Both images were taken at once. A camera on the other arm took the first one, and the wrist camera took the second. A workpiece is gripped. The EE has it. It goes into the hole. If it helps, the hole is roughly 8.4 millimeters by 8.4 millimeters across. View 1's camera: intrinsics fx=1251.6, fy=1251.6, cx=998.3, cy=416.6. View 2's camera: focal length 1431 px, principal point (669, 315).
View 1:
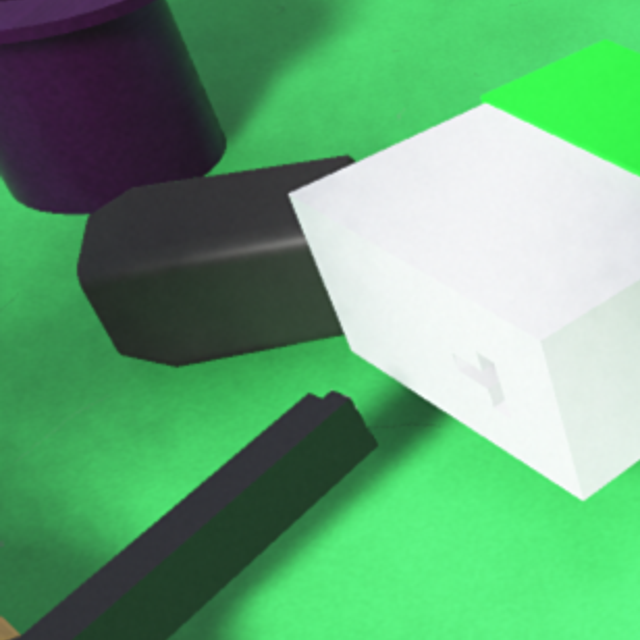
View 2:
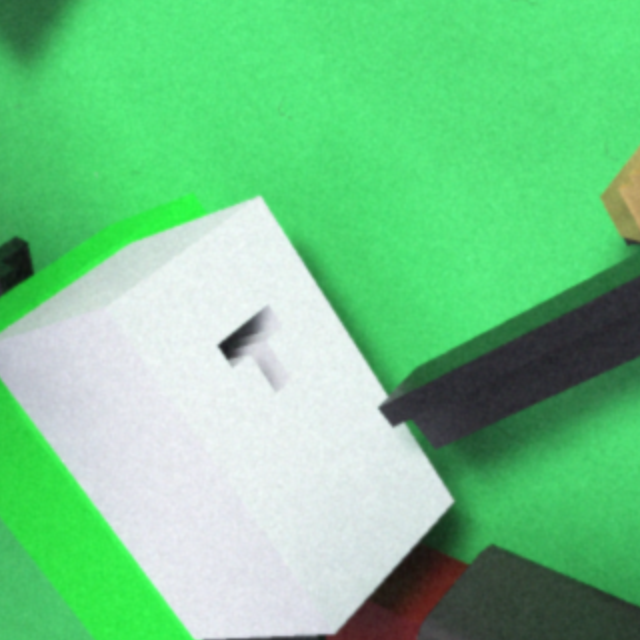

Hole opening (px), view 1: (478, 376)
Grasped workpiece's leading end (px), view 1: (339, 410)
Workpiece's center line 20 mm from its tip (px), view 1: (195, 535)
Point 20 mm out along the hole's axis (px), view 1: (316, 476)
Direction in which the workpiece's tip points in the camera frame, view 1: [0.44, -0.67, 0.60]
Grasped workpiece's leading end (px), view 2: (417, 416)
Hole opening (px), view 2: (263, 355)
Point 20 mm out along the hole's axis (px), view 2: (380, 326)
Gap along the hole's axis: 10.1 mm
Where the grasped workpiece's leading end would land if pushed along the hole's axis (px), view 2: (360, 426)
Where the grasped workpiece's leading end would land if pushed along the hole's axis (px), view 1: (415, 365)

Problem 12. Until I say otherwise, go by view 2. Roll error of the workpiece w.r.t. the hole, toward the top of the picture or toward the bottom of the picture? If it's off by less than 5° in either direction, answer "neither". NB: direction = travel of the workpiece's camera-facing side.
neither

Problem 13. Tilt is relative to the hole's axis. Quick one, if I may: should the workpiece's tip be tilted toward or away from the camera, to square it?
Away

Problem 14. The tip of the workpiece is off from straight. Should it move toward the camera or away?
away

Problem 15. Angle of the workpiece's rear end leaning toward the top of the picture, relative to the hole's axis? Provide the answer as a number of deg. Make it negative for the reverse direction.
11

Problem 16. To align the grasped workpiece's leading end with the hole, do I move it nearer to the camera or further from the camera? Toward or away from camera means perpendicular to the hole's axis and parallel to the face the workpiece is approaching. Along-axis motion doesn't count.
Nearer

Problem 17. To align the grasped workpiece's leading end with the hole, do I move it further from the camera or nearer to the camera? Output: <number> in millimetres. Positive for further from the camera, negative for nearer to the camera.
-11.1

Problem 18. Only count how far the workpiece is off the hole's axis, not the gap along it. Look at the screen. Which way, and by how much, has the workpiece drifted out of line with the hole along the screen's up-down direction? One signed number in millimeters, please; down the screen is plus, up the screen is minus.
+10.2 mm

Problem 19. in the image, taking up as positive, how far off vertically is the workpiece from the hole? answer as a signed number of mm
-10.2 mm

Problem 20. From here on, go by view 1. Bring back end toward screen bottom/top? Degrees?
Toward screen top, 10°
